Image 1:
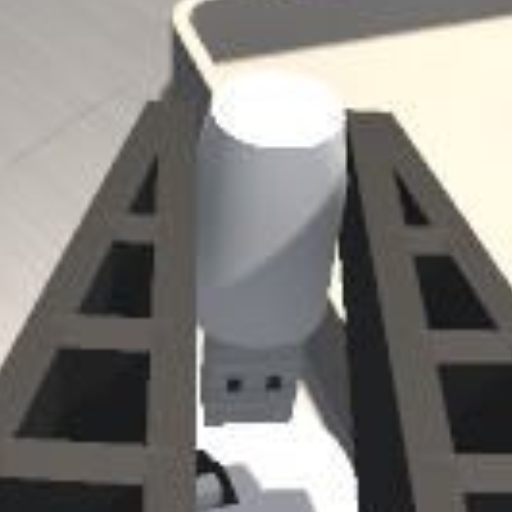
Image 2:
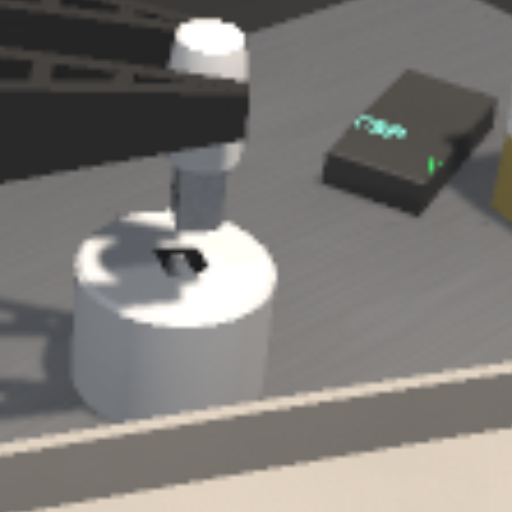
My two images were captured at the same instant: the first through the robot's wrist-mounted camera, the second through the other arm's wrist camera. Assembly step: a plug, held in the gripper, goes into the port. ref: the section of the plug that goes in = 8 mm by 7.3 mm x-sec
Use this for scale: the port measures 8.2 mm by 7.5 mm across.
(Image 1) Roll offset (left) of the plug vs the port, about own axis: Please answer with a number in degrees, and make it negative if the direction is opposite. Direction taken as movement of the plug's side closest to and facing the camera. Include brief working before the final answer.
Across its leading end, its midline runs from (199, 398) to (285, 393)
Matched to the port, that would run from (201, 404) to (283, 387)
So it's rolled about 11° left
Final answer: 11
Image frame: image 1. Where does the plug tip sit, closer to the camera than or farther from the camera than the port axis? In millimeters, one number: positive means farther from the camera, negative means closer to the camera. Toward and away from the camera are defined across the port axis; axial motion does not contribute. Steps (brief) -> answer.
Image 1: leading end at (242, 395), port at (187, 483)
Image 2: leading end at (196, 219), port at (182, 260)
Let g be the gap along the axis, d the offset away from image 1's camera, and s the offset to the right in image 1
s ≈ 4.6 mm
In image 1 it looks 8.2 mm out along the axis: 0.62 g + 0.78 d - 0.02 s = 8.2
In image 2 it looks 6.7 mm out along the axis: 0.83 g - 0.56 s = 6.7
Solving: g = 11.2 mm, d = 1.7 mm
Final answer: 1.7
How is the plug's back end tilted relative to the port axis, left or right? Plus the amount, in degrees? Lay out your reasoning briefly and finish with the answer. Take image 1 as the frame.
Leading end at (242, 395)
30 mm back along its center line: (274, 136)
If it were straight, that would be at (264, 135)
The difference has a component of 10.3 px right
At about 12.83 px/mm, that's 10.3 / 12.83 = 0.8 mm
Its back end leans asin(0.8 / 30) = 2° that way, so its leading end points left
Final answer: Right, 2°
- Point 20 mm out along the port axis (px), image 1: (194, 339)
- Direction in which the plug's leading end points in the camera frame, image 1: [-0.05, 0.81, 0.58]
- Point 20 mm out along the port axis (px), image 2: (190, 155)
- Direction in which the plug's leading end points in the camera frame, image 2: [-0.03, 0.67, 0.74]
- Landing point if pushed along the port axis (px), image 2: (191, 277)
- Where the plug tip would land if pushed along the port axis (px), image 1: (235, 472)
